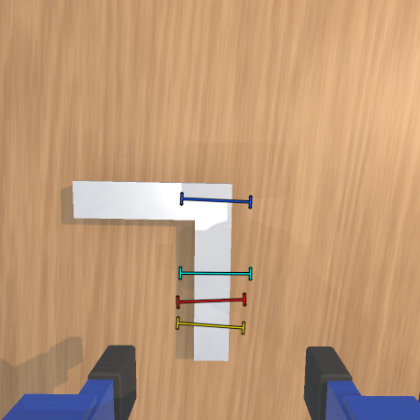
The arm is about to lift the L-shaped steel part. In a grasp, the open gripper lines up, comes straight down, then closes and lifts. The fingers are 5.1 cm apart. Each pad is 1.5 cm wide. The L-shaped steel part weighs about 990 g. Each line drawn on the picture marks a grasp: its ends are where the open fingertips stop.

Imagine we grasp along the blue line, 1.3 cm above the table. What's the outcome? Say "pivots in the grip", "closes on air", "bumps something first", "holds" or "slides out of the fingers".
bumps something first
